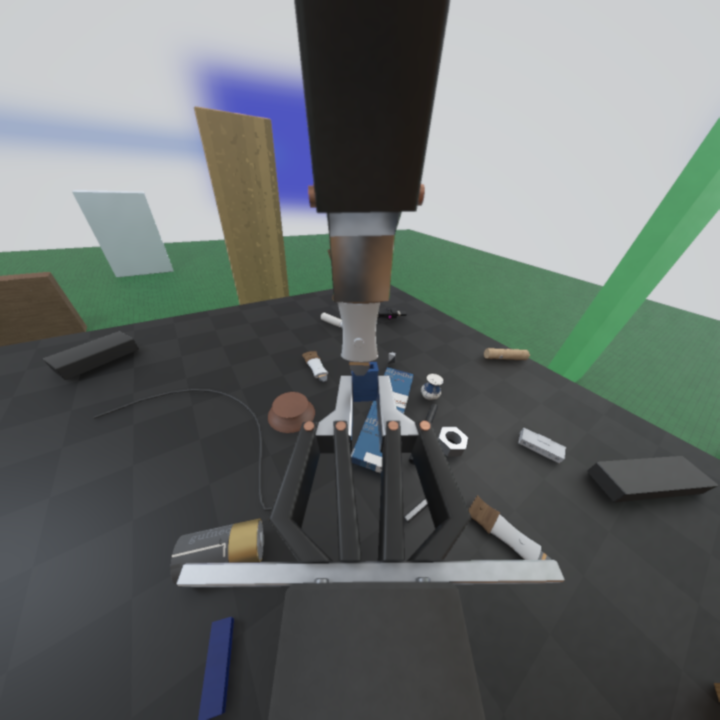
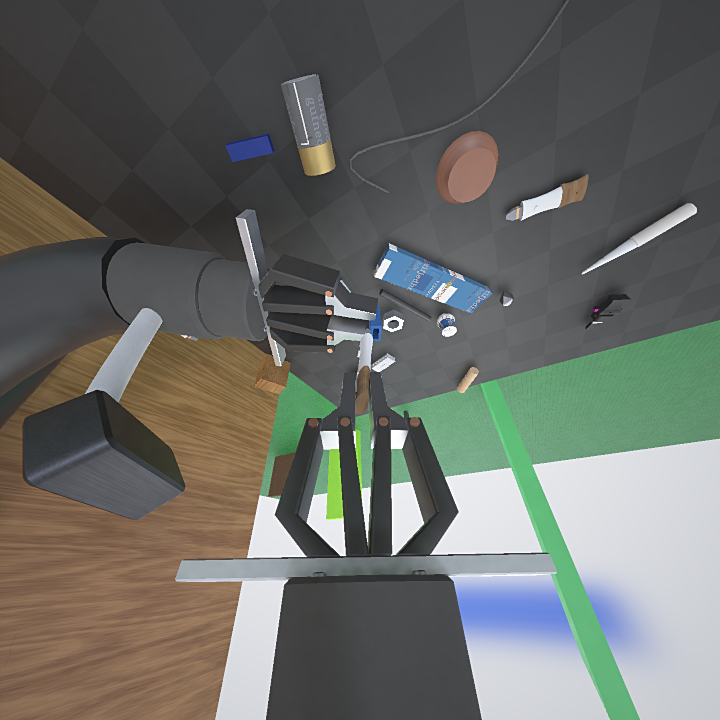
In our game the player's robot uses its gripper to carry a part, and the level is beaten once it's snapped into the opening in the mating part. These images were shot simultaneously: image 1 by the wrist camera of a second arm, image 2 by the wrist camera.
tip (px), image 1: [360, 374]
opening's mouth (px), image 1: [364, 366]
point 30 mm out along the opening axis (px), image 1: [365, 318]
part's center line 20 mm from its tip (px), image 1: [359, 345]
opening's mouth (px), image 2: [375, 333]
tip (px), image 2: [367, 330]
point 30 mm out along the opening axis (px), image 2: [378, 363]
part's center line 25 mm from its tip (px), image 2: [365, 354]
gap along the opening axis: 0.0002 m
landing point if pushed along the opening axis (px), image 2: [367, 330]
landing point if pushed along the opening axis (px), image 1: [360, 374]
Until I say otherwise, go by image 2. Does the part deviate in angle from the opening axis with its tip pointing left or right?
right
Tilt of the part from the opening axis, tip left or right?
right
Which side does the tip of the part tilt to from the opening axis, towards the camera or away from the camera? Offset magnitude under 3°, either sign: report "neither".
neither
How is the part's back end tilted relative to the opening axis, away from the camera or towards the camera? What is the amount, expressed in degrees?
towards, 2°
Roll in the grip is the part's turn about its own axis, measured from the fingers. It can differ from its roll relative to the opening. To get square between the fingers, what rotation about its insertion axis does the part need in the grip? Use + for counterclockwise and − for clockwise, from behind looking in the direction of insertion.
8°
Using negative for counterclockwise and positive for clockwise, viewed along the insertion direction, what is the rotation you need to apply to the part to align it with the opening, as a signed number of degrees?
-9°
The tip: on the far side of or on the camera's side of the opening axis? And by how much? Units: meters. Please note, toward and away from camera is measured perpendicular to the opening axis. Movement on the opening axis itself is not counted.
camera's side, 0.0038 m
